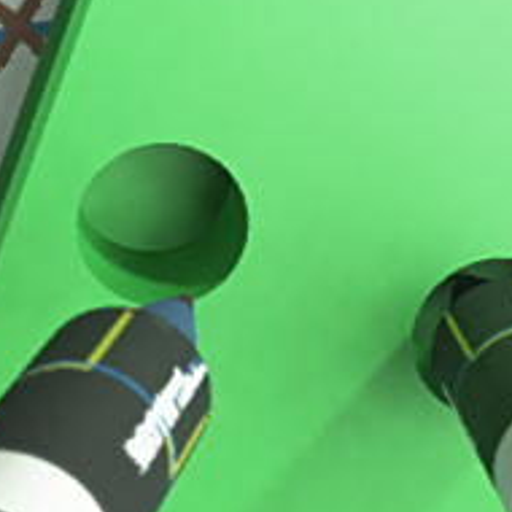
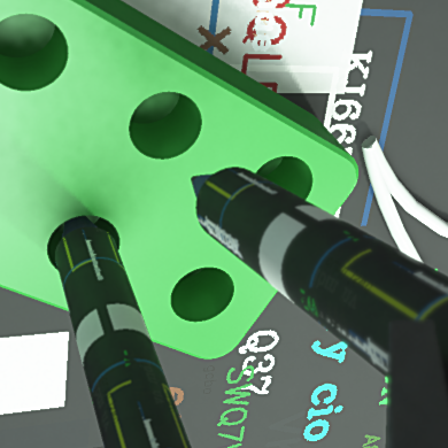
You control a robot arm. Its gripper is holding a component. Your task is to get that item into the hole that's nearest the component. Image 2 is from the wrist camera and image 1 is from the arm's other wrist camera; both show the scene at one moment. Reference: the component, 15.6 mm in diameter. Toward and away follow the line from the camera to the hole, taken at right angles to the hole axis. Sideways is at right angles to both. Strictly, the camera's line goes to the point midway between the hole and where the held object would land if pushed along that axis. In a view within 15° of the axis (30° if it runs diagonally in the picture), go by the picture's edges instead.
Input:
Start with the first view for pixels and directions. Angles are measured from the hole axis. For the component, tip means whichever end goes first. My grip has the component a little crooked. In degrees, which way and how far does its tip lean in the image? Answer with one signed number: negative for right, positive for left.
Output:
-16°
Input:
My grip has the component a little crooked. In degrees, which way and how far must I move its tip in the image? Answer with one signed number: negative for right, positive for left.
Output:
16°
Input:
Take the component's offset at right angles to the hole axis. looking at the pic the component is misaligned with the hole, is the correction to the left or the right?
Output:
to the left
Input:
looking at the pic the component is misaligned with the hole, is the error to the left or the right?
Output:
to the right
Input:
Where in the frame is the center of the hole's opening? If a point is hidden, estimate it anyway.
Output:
[162, 225]
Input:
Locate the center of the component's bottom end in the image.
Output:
[185, 301]
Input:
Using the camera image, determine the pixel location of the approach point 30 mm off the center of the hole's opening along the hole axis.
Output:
[179, 311]
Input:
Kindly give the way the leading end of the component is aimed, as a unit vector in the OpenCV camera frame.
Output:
[0.38, -0.31, 0.87]
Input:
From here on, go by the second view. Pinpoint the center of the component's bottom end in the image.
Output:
[193, 179]
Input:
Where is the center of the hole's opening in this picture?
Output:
[165, 126]
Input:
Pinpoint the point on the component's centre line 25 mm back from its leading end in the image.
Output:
[232, 204]
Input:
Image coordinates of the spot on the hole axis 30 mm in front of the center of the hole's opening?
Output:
[197, 182]
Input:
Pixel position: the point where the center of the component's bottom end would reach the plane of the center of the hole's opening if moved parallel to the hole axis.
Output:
[165, 128]
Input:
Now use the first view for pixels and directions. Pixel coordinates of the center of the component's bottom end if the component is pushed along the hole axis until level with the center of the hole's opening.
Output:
[169, 225]
